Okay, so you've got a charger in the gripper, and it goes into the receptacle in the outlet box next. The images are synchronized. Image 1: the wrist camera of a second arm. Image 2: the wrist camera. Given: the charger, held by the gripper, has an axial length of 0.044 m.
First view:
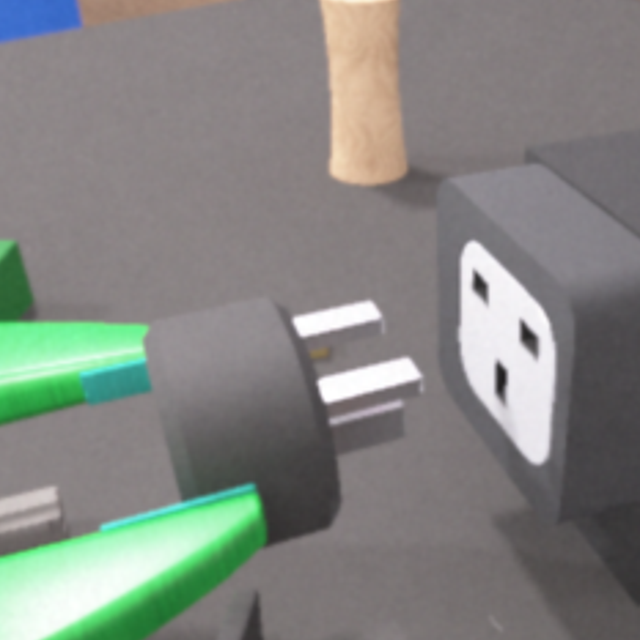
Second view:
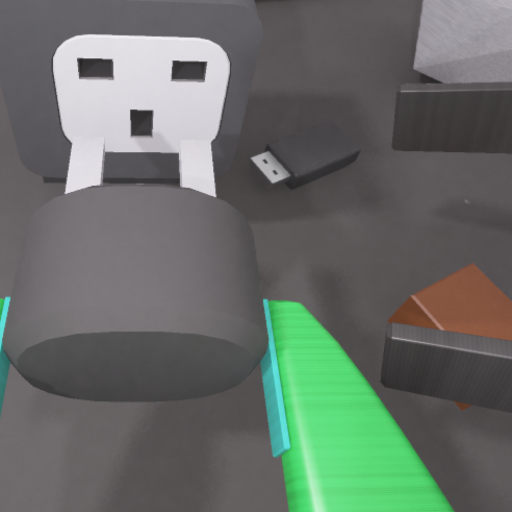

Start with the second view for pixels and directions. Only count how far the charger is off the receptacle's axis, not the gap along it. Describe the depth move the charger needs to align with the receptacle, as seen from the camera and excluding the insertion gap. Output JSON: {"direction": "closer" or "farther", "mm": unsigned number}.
{"direction": "closer", "mm": 2}
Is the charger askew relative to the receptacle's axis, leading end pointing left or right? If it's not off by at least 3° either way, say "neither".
neither
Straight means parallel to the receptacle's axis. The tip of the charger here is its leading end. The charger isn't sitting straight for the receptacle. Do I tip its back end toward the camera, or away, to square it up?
Toward
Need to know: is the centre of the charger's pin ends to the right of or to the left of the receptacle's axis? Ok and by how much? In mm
0 mm
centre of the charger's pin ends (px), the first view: (400, 385)
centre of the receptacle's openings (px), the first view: (502, 352)
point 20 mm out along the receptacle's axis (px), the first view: (409, 374)
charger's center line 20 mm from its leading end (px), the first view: (300, 411)
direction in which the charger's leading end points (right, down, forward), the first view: [0.92, -0.24, 0.31]
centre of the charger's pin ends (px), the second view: (141, 172)
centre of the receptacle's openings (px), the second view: (142, 102)
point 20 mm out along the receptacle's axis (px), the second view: (142, 159)
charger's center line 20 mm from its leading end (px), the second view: (140, 248)
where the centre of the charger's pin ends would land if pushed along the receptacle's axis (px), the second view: (141, 108)
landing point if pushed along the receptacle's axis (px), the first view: (501, 360)
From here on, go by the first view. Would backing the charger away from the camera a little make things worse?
Yes
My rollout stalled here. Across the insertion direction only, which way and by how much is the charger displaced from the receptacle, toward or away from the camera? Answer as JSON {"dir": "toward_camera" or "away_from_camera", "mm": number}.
{"dir": "away_from_camera", "mm": 1}
